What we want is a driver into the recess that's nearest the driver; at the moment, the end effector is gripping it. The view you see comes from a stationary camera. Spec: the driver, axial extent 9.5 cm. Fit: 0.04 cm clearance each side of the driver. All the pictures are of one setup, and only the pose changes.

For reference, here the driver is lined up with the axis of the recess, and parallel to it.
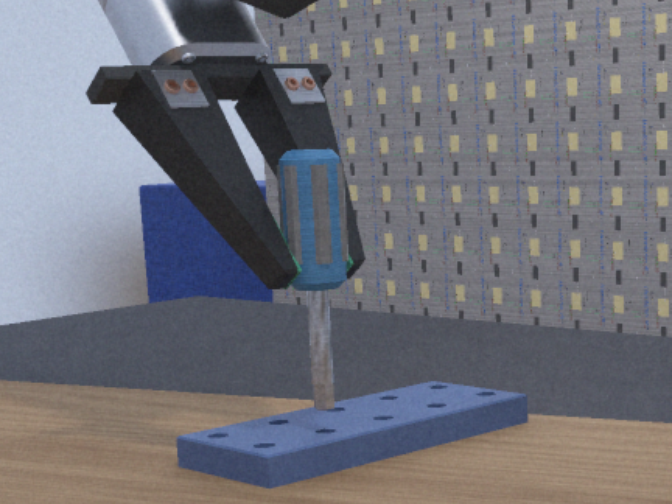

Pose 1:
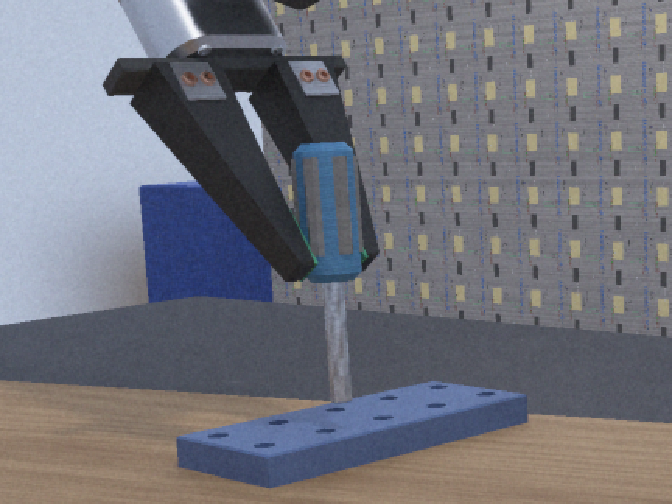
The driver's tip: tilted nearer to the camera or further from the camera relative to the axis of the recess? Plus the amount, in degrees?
2° nearer

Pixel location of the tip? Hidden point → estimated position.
[341, 402]

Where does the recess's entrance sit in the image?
[325, 431]

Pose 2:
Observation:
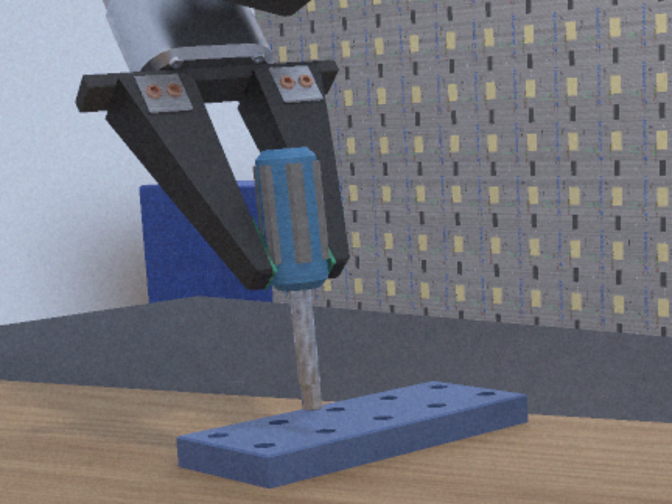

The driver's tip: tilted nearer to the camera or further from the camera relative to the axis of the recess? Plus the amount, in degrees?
0°

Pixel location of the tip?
[312, 409]

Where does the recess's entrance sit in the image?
[325, 431]

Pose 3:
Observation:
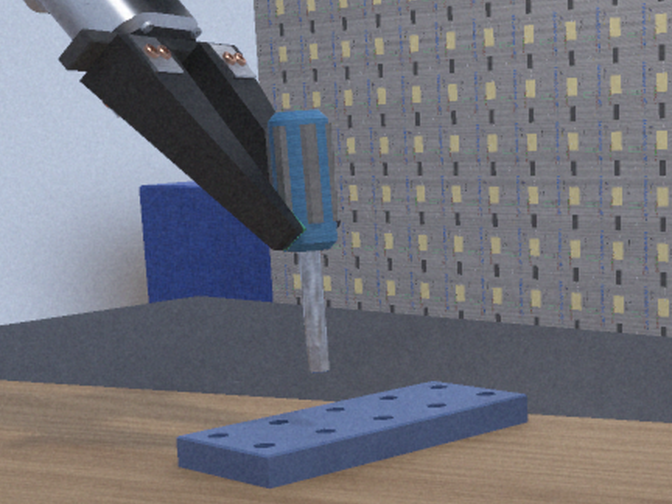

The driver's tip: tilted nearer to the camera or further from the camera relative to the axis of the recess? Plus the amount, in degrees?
2° nearer

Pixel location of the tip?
[319, 371]

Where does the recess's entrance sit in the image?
[325, 431]

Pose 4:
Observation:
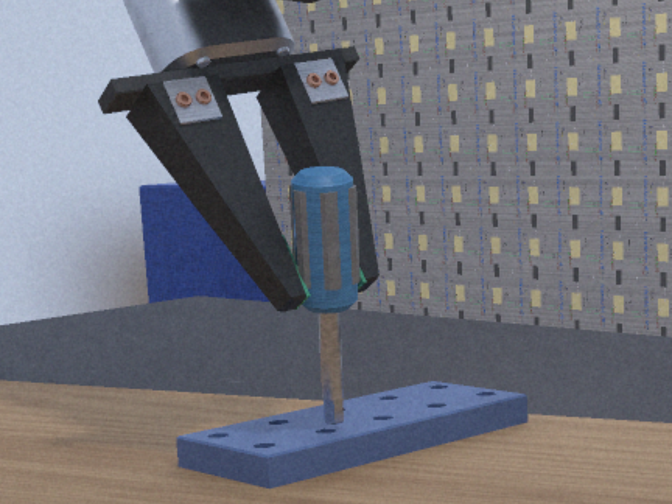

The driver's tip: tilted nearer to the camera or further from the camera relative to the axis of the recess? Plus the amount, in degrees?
11° further

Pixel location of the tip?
[334, 421]

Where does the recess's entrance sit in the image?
[325, 431]

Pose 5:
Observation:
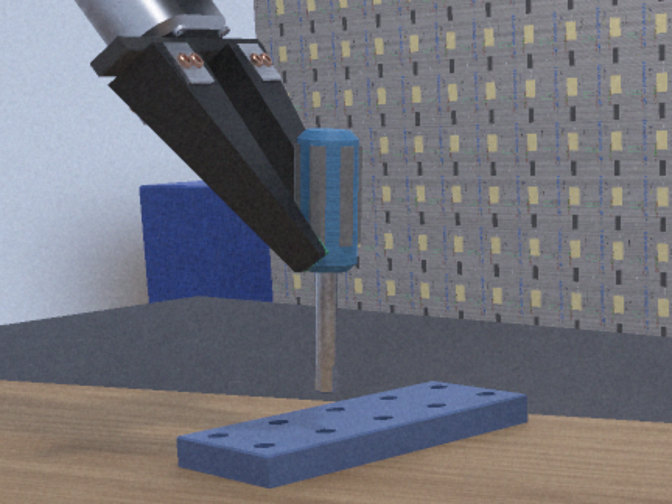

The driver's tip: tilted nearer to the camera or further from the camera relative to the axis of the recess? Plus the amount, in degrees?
3° further

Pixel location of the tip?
[326, 390]

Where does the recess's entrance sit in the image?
[325, 431]
